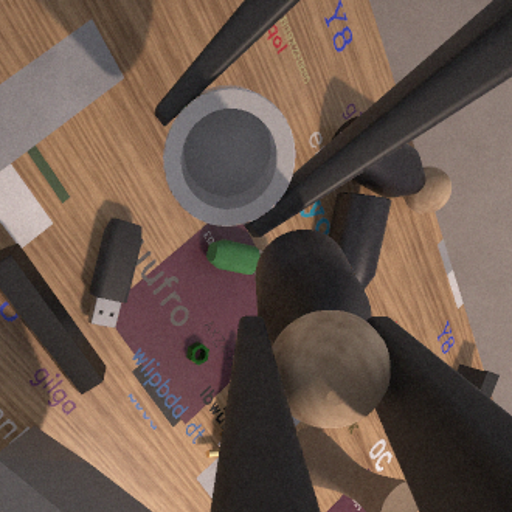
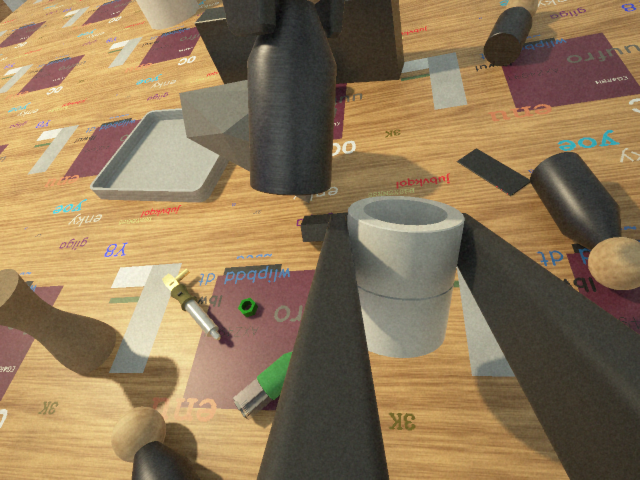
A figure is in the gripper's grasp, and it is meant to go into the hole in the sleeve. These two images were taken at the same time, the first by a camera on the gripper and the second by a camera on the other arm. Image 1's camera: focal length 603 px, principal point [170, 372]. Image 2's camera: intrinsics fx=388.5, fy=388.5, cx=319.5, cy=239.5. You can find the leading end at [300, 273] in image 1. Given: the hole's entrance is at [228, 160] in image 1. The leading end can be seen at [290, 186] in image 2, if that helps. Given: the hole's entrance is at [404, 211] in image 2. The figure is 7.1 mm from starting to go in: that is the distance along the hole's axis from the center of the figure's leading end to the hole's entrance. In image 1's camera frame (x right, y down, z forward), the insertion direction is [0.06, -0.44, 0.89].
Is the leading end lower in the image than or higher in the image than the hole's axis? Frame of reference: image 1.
lower

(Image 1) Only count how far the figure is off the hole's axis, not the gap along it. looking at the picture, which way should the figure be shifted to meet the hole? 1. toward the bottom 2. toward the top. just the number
2

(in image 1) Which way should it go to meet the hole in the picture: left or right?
Left

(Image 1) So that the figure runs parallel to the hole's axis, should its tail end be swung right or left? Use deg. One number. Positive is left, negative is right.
-2

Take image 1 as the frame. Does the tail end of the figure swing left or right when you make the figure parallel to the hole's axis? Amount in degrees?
2 degrees right
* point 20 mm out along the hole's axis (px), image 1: [230, 170]
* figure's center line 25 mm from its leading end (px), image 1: [308, 302]
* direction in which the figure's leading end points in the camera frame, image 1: [0.10, -0.45, 0.89]
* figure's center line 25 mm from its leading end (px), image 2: [291, 109]
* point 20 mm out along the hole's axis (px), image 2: [410, 151]
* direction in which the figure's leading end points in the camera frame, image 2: [-0.04, 0.94, 0.34]
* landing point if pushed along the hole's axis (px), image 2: [291, 206]
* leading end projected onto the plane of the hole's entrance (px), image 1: [297, 267]

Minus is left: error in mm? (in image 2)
-39.2 mm
